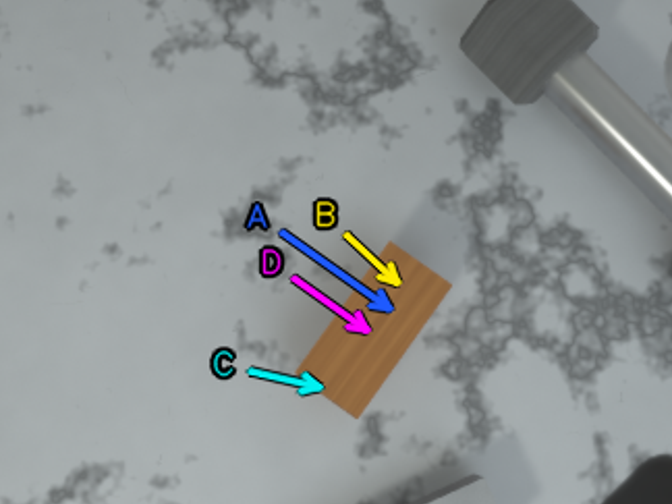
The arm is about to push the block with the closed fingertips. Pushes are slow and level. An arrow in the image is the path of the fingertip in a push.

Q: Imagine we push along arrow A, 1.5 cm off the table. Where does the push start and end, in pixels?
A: From (282, 232) to (389, 308)

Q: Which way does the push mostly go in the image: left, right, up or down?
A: right

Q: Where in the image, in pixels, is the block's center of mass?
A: (372, 332)

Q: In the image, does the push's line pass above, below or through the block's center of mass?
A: Above it

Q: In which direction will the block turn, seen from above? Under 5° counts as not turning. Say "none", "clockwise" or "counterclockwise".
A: clockwise
